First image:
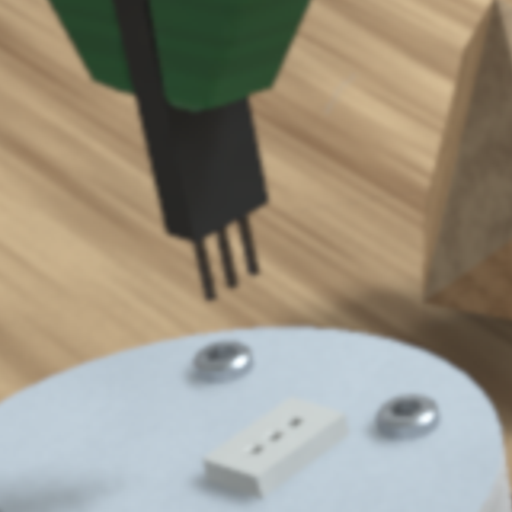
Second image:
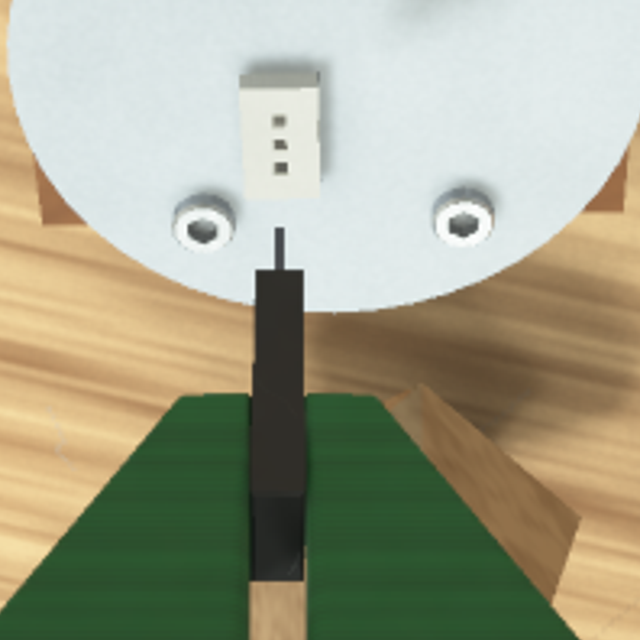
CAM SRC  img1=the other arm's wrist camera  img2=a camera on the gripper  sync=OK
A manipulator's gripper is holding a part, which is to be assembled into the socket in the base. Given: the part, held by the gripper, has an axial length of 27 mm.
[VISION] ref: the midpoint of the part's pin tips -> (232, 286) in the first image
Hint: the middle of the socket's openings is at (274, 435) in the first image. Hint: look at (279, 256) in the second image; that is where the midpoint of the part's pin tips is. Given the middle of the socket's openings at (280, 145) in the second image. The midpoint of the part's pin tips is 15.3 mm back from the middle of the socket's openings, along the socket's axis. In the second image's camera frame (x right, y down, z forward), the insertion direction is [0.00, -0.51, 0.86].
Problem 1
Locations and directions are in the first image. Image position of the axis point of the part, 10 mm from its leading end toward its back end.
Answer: (209, 177)
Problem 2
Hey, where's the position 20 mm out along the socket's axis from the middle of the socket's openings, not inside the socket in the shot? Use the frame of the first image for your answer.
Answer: (229, 232)
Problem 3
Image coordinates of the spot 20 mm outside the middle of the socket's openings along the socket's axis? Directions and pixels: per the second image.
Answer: (279, 306)
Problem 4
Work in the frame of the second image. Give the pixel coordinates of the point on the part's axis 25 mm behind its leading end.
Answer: (277, 512)
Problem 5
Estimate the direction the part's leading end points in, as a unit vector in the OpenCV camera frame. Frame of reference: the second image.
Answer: [0.01, -0.52, 0.85]
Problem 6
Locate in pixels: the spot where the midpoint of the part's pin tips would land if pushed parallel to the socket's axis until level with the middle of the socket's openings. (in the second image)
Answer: (280, 136)
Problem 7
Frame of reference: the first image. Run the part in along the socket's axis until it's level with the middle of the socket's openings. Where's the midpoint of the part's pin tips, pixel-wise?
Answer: (267, 440)
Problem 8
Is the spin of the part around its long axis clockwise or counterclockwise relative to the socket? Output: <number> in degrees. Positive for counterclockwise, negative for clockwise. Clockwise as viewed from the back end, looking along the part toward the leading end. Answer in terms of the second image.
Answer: -2
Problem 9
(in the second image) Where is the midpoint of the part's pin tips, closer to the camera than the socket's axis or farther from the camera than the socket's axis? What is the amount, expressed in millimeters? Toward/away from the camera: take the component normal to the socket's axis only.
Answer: Closer, 0.9 mm
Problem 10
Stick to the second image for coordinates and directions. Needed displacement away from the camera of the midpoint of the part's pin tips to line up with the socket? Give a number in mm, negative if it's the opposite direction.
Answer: +0.9
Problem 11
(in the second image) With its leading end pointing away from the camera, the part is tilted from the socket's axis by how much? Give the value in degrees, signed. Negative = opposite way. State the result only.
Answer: -1
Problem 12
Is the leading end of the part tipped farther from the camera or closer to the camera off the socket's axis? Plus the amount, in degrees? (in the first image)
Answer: 0°
